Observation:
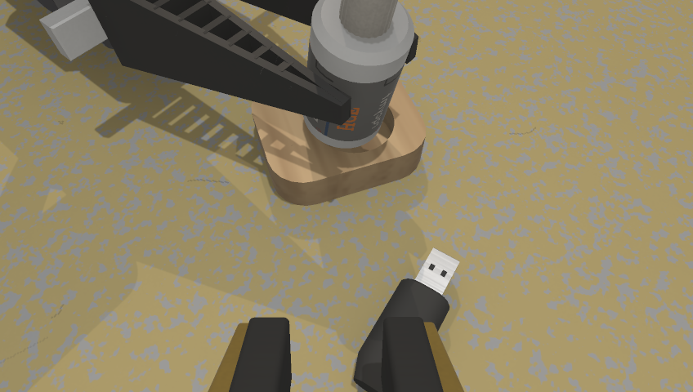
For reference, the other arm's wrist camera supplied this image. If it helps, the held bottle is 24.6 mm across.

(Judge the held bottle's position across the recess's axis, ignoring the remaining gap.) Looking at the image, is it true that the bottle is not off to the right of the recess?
Yes
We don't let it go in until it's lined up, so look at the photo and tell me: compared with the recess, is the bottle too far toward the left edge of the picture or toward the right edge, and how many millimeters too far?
Toward the left edge, 4 mm
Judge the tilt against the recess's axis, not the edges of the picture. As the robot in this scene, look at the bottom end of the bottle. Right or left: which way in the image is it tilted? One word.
left
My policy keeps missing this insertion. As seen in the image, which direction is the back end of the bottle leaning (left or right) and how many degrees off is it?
Right, 7.9 degrees
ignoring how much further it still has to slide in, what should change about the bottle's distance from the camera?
make it farther
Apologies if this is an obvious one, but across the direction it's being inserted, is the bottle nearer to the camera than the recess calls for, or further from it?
nearer
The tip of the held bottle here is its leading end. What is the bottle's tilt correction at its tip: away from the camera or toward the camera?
The tip needs 8.4° toward the camera.
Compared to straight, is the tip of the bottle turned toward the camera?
No
